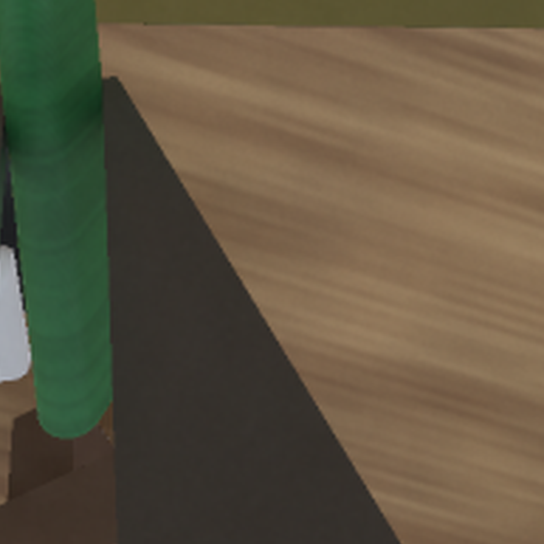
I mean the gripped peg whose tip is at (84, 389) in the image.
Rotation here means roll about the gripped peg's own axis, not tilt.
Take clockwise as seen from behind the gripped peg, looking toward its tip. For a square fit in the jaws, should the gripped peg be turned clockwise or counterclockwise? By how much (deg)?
32° counterclockwise
